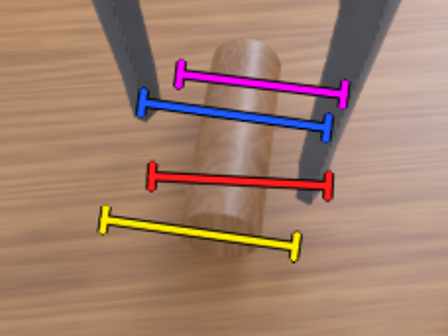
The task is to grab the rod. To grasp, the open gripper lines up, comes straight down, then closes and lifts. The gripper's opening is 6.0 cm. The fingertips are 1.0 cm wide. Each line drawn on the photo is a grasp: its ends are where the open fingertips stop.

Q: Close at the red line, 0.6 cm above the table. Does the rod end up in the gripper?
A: Yes.
